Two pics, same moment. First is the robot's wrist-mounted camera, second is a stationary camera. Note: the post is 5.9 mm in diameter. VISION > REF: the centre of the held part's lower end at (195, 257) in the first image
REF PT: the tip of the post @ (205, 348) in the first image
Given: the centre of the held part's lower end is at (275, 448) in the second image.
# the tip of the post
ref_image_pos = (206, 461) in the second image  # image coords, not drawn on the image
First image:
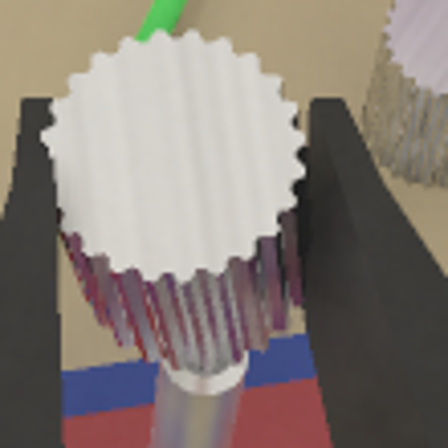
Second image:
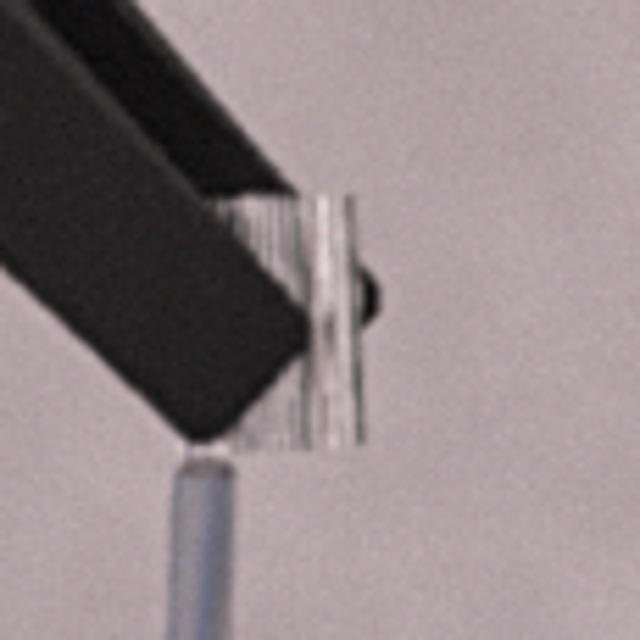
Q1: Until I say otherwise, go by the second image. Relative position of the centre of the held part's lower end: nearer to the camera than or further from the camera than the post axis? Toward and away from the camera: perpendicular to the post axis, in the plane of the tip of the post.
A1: nearer

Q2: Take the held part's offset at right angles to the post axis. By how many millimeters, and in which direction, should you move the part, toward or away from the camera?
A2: 1.4 mm away from the camera

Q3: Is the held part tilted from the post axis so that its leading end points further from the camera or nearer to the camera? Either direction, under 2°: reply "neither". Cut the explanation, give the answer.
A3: nearer

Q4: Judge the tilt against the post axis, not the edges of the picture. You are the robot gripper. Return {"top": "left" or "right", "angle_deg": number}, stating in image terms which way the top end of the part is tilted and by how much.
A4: {"top": "left", "angle_deg": 5}

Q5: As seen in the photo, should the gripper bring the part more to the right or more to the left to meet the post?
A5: It should bring it more to the left.
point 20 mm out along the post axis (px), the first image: (226, 218)
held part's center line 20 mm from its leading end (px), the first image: (173, 161)
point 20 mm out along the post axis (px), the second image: (215, 232)
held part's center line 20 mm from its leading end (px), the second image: (263, 216)
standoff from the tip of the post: 1.7 mm
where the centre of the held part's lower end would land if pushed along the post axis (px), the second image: (274, 467)
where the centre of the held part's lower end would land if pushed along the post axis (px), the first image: (194, 267)
